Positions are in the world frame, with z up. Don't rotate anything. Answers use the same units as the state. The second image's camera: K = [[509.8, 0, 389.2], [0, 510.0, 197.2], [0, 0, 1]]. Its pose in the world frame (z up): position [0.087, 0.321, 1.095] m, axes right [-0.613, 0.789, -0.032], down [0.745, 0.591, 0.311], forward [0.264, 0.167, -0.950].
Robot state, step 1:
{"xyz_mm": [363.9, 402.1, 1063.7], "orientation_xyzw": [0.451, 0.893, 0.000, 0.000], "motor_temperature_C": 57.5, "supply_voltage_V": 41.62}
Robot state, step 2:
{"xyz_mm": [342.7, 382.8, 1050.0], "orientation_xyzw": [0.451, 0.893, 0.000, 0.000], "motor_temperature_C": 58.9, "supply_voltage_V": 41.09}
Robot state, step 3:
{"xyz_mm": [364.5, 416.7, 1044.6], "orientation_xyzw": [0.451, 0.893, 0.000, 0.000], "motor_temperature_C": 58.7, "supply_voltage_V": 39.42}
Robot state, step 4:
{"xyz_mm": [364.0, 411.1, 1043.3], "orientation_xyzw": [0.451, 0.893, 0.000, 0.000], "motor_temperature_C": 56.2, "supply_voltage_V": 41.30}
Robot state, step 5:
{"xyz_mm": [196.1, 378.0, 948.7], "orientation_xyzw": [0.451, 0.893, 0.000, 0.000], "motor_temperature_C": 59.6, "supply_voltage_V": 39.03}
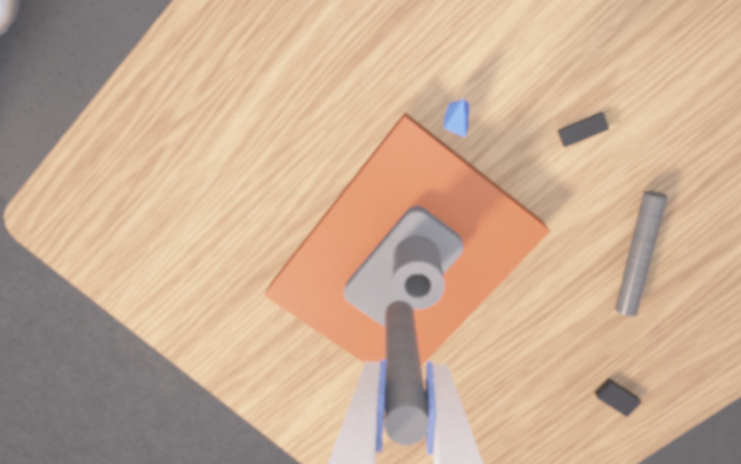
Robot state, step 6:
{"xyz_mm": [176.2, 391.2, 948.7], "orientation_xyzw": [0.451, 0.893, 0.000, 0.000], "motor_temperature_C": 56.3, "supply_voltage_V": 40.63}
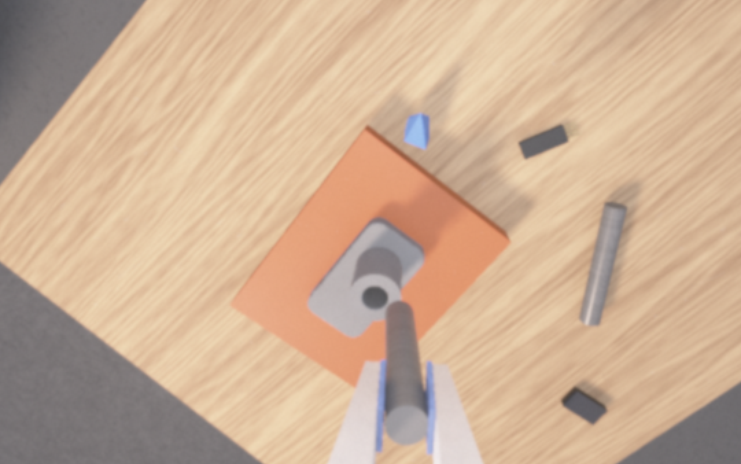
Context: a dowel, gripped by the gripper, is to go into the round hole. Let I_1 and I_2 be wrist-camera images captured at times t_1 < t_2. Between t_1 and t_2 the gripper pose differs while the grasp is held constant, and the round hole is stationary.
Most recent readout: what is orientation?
[0.451, 0.893, 0.000, 0.000]
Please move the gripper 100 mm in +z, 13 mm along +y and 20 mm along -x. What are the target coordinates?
[156.2, 404.2, 1048.7]
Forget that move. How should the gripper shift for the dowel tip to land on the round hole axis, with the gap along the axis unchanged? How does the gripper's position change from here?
[17.3, -3.5, 0.0]
